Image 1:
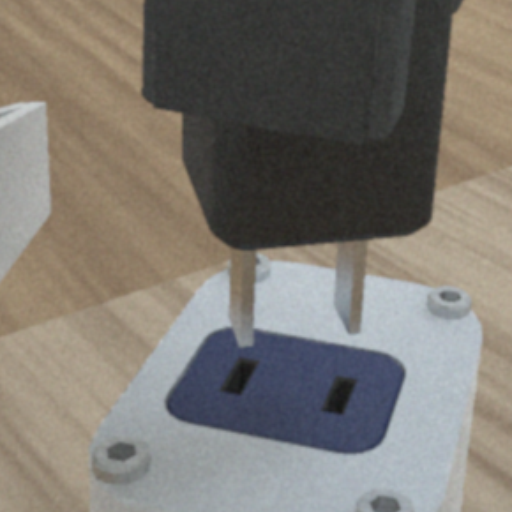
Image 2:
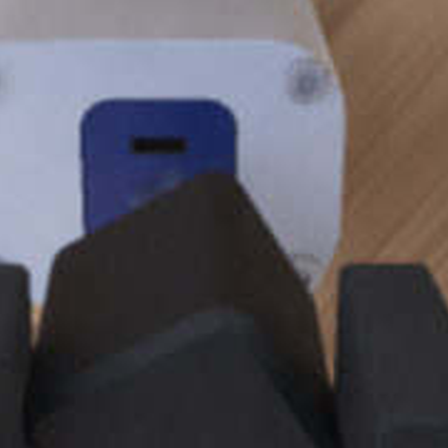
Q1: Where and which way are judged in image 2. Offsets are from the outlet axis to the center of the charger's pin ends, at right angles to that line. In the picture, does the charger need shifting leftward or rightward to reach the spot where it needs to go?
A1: It needs shifting leftward.
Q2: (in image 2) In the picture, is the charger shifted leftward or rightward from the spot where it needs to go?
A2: It's shifted rightward.
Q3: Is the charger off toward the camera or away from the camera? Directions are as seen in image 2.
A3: toward the camera
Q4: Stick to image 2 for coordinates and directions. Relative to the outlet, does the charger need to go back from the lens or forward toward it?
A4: Back from the lens, 1.1 mm.
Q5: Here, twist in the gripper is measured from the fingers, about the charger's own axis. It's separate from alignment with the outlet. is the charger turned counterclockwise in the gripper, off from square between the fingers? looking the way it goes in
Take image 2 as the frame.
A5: yes
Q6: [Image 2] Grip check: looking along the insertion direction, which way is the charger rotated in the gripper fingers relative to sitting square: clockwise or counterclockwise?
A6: Counterclockwise
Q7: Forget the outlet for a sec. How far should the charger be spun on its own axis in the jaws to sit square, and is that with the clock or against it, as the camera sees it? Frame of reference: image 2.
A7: 30 degrees with the clock
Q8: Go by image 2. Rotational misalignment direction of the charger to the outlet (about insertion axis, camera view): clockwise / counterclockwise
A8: counterclockwise
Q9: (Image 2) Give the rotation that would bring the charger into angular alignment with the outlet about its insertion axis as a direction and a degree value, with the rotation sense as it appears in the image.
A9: clockwise 30 deg
